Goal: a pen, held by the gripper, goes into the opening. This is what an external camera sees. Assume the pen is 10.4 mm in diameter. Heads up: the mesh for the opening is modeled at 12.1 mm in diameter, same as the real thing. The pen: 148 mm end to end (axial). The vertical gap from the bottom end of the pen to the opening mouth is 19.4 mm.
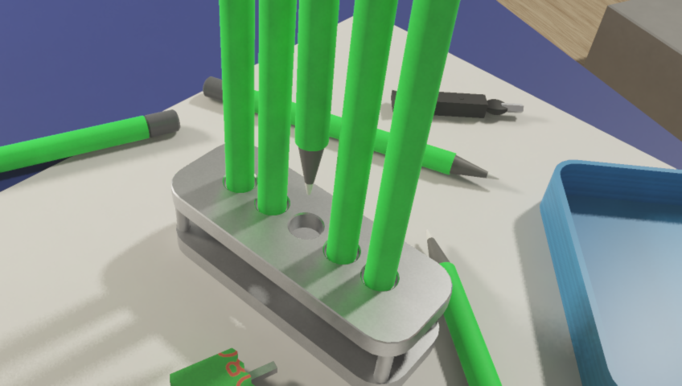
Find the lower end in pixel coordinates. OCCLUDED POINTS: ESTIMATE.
(308, 194)
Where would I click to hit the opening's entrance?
(306, 225)
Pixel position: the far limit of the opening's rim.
(307, 213)
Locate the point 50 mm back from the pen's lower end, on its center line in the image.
(316, 58)
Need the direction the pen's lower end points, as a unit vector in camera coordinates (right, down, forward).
[-0.07, 0.75, 0.66]
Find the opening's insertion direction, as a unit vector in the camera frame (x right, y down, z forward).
[-0.08, 0.72, 0.69]
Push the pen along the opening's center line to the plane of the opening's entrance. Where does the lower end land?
(305, 234)
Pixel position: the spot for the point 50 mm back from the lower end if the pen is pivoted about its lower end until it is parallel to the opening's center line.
(319, 63)
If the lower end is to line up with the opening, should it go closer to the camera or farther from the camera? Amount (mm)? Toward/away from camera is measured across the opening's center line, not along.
farther, 4.3 mm
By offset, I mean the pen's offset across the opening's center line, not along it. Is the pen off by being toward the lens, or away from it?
Toward the lens, 4.3 mm.
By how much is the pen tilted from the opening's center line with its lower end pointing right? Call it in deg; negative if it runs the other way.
1
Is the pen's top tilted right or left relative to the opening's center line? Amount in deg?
left, 1 degree
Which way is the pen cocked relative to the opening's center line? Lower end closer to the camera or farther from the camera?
closer
